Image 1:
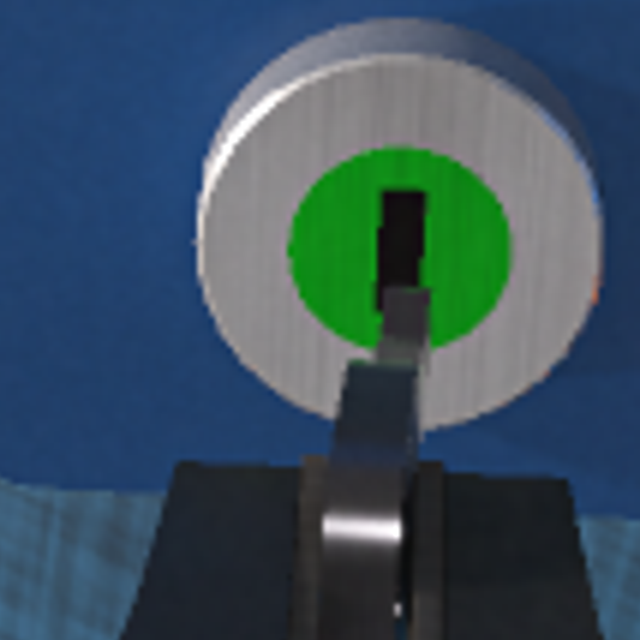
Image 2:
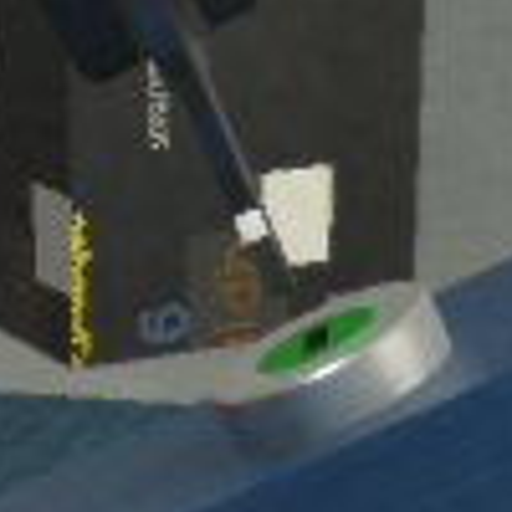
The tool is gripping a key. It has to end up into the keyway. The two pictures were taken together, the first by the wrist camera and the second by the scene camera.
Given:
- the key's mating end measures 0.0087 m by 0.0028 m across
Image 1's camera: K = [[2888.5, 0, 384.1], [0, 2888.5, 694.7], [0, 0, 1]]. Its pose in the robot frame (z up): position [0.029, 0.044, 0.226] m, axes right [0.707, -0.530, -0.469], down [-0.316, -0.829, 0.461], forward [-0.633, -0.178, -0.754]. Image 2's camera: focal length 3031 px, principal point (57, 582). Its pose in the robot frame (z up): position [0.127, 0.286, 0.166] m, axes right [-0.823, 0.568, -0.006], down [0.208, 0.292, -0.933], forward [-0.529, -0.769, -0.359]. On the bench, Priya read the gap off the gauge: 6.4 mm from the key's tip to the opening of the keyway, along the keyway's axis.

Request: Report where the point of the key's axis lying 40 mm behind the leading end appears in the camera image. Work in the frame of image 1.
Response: (363, 598)
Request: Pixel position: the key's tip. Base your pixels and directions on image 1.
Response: (412, 304)
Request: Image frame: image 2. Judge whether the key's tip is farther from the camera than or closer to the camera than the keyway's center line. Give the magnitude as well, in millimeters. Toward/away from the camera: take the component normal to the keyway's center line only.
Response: Farther, 0.8 mm
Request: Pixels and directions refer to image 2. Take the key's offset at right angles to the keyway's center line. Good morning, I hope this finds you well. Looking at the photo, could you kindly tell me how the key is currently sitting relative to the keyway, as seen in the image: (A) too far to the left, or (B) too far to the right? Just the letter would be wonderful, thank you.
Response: A
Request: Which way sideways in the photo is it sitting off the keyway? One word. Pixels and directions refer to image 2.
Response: left
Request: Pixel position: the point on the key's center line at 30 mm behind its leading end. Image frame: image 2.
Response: (176, 47)
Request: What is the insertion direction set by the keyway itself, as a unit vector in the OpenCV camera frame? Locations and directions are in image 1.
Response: [0.02, -0.54, 0.84]
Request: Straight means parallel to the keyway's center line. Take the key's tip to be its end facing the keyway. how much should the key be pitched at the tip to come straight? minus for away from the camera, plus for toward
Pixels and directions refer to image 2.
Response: +3°
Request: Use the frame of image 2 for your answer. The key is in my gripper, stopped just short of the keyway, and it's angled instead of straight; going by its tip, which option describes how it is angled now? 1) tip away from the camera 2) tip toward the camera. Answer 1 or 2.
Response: 1
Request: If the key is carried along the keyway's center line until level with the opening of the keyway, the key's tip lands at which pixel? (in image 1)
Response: (413, 263)
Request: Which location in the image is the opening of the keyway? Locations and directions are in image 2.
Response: (315, 339)
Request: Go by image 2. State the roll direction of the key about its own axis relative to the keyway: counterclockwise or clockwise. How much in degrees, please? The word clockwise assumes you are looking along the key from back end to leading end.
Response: Counterclockwise, 1°
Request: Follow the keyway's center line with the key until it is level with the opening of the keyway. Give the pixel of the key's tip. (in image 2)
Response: (308, 341)
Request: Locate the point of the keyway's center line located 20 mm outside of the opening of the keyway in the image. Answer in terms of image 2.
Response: (236, 181)
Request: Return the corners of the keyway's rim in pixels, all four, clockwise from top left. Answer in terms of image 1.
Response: (380, 187), (427, 189), (419, 316), (373, 313)
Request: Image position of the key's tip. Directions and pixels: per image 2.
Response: (283, 291)
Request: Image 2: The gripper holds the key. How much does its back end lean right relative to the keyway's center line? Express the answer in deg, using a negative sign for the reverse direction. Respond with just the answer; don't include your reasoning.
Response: 3
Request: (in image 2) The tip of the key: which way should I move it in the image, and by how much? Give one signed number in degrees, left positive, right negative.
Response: -3°
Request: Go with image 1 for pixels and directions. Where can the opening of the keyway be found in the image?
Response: (400, 252)
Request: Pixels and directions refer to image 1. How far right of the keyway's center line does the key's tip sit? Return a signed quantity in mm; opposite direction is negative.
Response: 0.9
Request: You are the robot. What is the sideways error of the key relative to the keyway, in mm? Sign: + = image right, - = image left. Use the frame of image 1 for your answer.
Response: +0.9 mm
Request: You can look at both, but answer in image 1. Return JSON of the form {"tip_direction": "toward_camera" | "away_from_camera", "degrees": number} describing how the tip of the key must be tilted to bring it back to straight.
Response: {"tip_direction": "toward_camera", "degrees": 3}
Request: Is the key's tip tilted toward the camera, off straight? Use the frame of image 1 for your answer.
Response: No.
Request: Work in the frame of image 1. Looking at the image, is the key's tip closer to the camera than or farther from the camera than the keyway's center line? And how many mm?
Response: Farther, 0.7 mm
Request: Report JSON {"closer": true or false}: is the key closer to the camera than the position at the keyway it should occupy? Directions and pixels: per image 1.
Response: {"closer": false}
